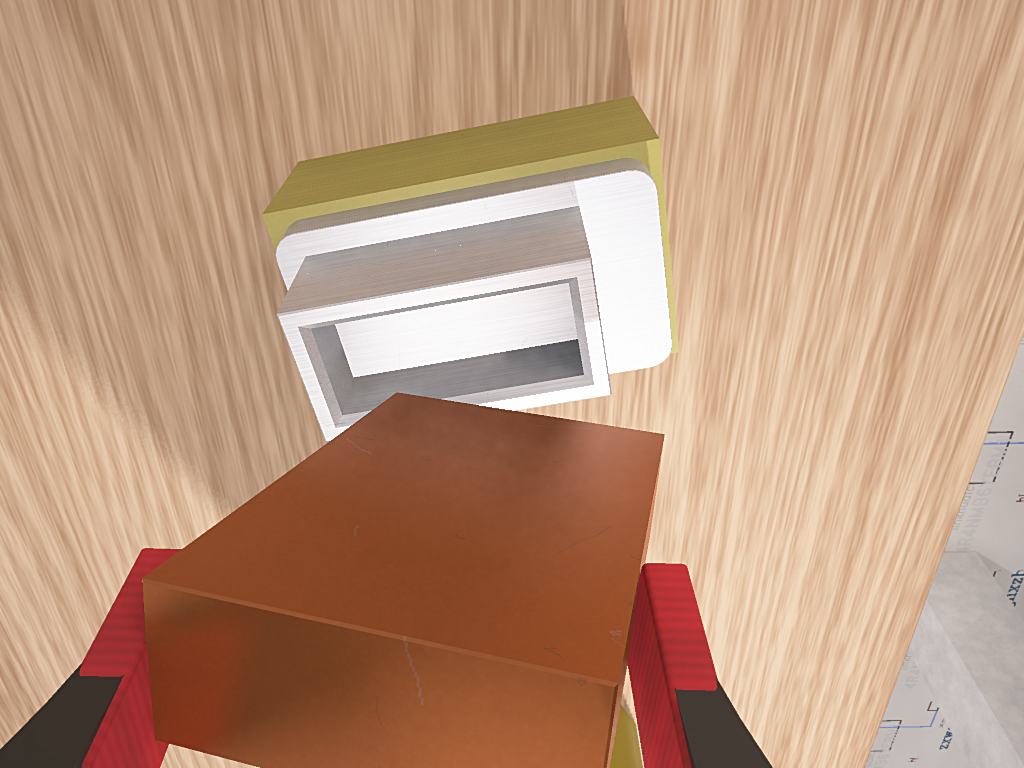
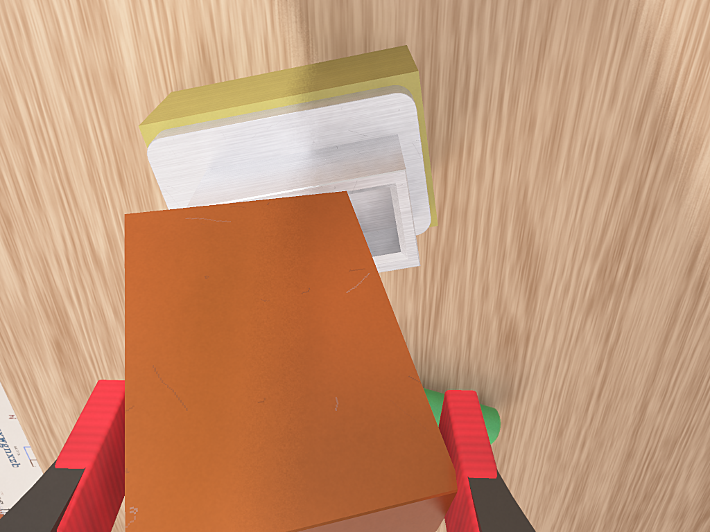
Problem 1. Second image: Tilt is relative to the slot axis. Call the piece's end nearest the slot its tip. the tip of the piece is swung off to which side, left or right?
left
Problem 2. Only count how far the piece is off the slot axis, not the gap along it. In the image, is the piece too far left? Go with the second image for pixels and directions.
Yes
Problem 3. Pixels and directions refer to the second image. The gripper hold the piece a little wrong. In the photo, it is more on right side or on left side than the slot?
Left side
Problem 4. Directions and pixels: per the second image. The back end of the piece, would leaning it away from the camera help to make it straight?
No
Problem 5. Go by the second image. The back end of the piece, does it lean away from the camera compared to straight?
Yes
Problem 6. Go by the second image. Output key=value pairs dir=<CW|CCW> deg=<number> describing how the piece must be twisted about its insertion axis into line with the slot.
dir=CCW deg=14
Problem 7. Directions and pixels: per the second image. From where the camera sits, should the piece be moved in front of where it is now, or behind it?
behind
